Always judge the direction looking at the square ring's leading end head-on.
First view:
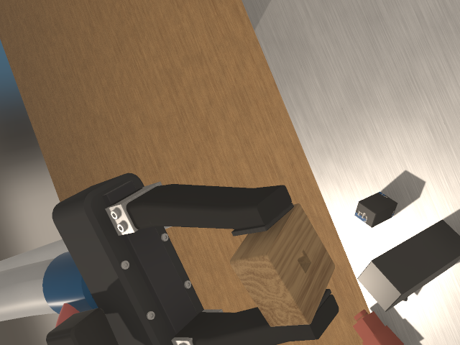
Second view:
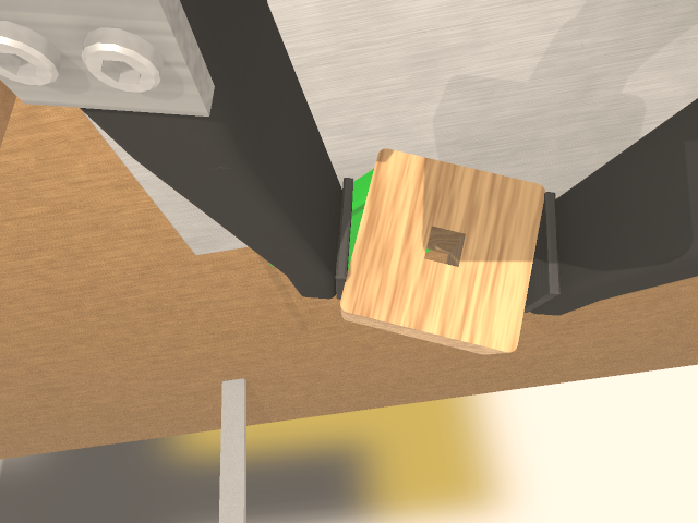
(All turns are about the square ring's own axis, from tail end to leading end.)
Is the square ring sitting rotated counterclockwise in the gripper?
Yes
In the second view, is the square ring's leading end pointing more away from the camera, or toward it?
Away
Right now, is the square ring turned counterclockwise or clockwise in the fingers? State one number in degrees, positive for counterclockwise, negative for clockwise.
10
